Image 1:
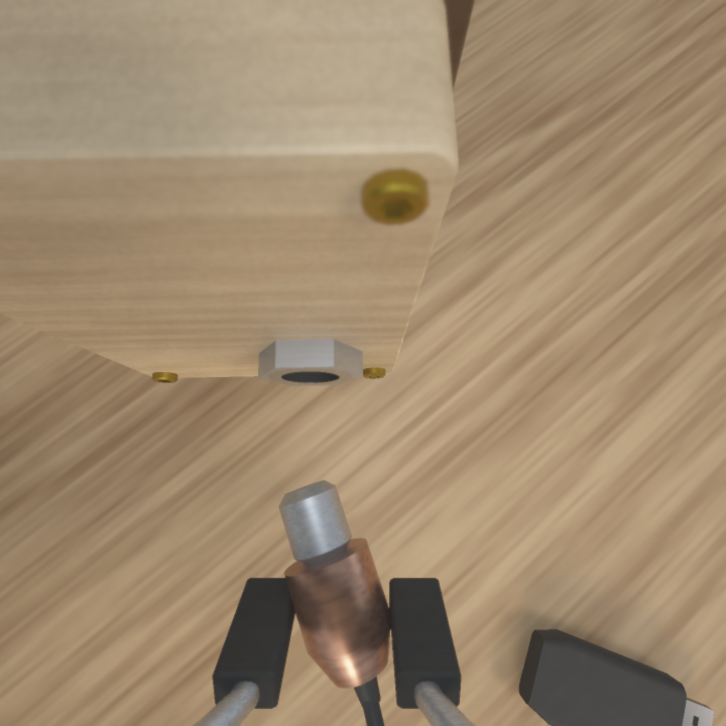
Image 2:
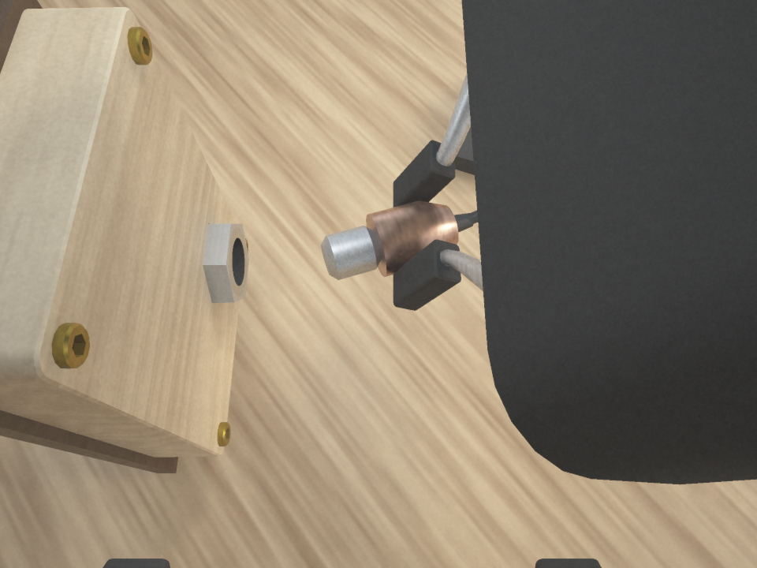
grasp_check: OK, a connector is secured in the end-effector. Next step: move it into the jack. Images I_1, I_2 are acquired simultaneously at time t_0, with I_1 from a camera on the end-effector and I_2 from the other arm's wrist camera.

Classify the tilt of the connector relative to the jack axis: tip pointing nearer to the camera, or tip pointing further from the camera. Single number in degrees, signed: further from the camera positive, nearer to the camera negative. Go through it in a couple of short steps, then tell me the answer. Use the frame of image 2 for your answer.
If it were straight, the connector would be seen about 84° from end-on
It's seen about 95° from end-on
Its tail end leans 95 - 84 = 11° further from the camera, so its tip points nearer to the camera
Answer: -11
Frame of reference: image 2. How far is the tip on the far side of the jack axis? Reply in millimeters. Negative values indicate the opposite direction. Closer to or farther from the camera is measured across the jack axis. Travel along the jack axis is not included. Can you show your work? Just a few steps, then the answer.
Image 2: tip at (325, 259), jack at (238, 261)
Image 1: tip at (304, 487), jack at (310, 377)
Let g be the gap along the axis, d the offset away from image 2's camera, and s the offset downward in image 2
s ≈ -0.2 mm
In image 2 it looks 22.1 mm out along the axis: 0.97 g + 0.25 d = 22.1
In image 1 it looks -1.0 mm across the axis (right is positive): 0.55 d - 0.83 s = -1.0
Solving: g = 23.3 mm, d = -2.1 mm
Answer: -2.1
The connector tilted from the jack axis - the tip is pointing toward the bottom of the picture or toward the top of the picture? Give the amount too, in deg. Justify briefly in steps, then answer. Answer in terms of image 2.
Tip at (325, 259)
30 mm back along its center line: (431, 230)
If it were straight, that would be at (439, 258)
The difference has a component of 28.3 px toward the top of the picture
At about 3.76 px/mm, that's 28.3 / 3.76 = 7.5 mm
Its tail end leans asin(7.5 / 30) = 14° that way, so its tip points toward the bottom of the picture
Answer: Down, 14 degrees
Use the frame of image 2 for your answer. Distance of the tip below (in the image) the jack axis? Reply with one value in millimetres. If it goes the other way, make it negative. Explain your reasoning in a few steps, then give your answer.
Tip at (325, 259), jack at (238, 261)
Gap along the axis ≈ 23.4 mm
Pushed straight in, it lands at (236, 261)
Its miss has a component of 0.9 px toward the top of the picture
Scale that way ≈ 3.78 px/mm
Offset = 0.9 / 3.78 = 0.2 mm
Answer: -0.2
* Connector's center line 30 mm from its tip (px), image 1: (351, 639)
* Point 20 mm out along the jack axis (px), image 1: (309, 469)
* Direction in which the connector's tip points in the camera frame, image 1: [-0.33, -0.93, 0.17]
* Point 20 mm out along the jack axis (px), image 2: (313, 260)
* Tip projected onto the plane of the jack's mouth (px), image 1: (306, 375)
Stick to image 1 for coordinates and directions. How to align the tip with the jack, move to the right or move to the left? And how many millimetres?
Right, 1.0 mm
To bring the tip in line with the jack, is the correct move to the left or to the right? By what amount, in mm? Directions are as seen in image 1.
Right, 1.0 mm
